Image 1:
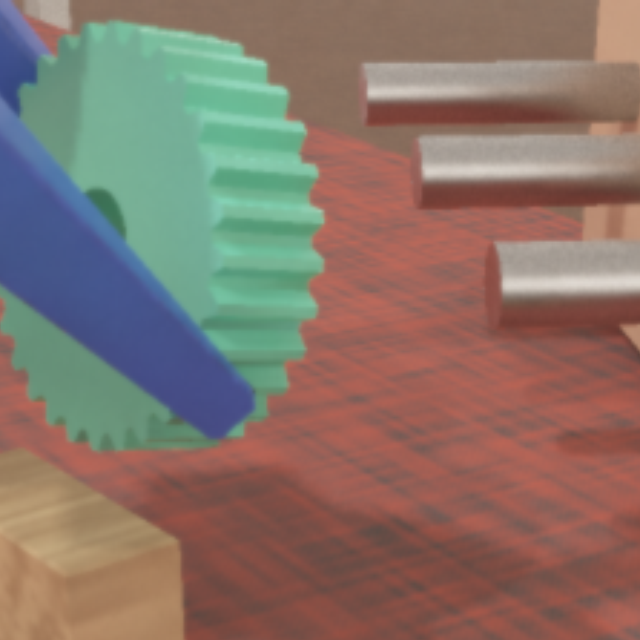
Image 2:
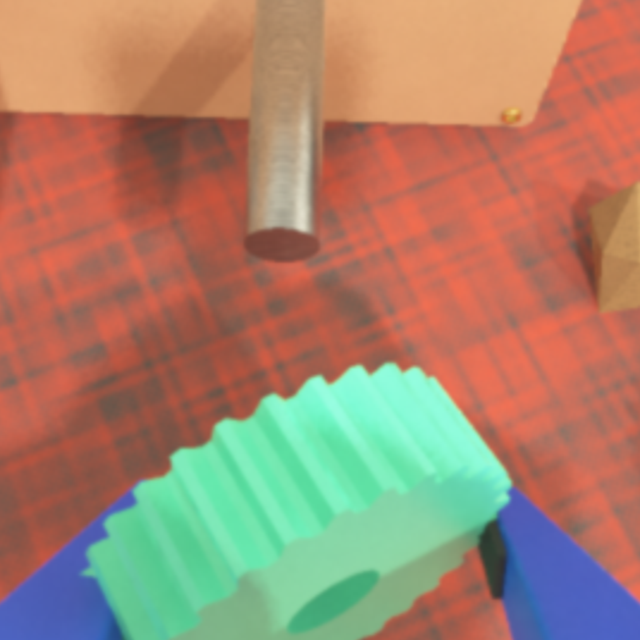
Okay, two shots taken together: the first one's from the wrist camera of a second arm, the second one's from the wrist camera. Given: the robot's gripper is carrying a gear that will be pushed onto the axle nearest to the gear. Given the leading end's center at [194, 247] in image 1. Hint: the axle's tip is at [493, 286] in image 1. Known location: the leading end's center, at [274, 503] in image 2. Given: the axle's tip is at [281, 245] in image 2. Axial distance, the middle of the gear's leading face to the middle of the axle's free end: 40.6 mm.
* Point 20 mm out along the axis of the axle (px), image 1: [349, 290]
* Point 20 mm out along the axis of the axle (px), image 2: [277, 370]

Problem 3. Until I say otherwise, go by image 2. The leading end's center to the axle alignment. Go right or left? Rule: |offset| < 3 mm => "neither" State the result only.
neither

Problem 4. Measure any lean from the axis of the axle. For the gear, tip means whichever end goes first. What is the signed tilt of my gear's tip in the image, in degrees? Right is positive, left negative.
-30°

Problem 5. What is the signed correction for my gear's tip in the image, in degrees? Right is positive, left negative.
30°
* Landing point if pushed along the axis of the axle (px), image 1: [496, 240]
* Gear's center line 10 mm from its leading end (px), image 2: [312, 567]
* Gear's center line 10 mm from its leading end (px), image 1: [131, 243]
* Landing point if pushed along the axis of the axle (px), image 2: [284, 224]
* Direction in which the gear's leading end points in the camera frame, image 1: [0.72, -0.12, 0.68]

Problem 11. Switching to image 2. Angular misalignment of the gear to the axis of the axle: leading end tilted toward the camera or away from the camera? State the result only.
Away

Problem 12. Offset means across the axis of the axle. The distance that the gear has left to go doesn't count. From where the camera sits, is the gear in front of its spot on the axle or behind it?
in front
